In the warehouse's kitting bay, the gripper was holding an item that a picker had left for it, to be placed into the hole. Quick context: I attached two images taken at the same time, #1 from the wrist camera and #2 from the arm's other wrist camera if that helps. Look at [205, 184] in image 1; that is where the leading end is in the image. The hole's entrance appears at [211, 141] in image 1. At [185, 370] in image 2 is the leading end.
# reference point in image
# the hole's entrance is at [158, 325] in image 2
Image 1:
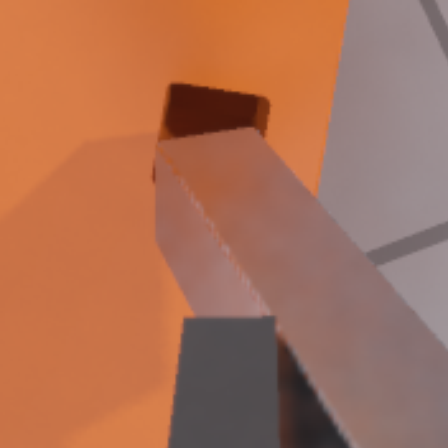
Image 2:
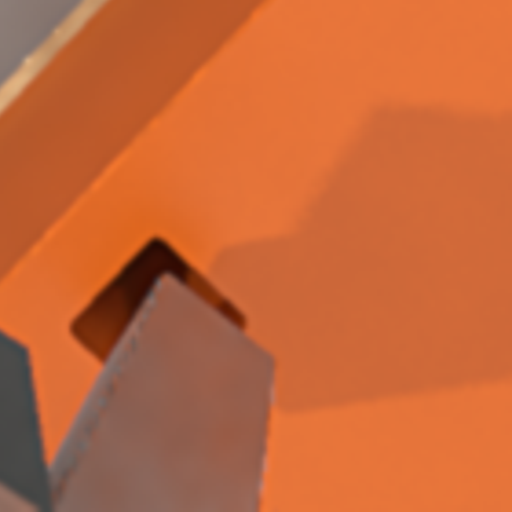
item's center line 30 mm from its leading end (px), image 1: [331, 368]
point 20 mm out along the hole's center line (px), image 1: [201, 233]
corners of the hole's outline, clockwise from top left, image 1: [167, 80], [271, 97], [254, 201], [150, 185]
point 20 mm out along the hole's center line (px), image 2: [208, 469]
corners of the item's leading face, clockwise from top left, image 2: [165, 270], [278, 359], [205, 473], [93, 381]
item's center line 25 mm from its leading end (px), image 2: [147, 485]
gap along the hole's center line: 8.3 mm
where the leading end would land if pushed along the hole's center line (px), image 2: [166, 318]
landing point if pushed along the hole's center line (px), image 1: [209, 149]
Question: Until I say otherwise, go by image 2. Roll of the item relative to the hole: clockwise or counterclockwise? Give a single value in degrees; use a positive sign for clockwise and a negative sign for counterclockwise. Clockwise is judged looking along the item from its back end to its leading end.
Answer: -10
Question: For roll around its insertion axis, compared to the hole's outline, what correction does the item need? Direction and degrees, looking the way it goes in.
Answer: Clockwise 10°
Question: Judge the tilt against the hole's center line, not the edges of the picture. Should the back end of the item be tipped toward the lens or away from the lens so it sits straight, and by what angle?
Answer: Away from the lens, 17°
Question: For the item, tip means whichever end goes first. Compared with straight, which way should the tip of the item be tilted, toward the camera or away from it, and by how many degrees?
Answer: Toward the camera, 17°
